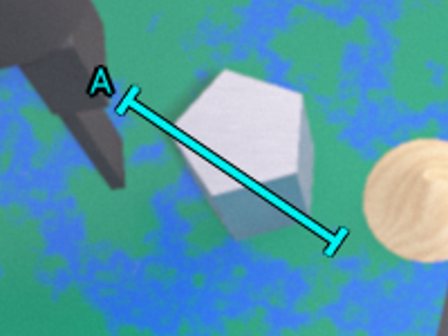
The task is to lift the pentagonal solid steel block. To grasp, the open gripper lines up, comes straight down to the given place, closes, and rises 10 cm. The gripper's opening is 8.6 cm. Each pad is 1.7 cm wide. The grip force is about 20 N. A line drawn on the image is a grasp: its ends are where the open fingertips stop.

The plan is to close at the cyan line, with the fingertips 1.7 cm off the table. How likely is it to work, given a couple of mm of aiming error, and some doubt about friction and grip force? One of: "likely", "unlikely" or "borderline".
likely
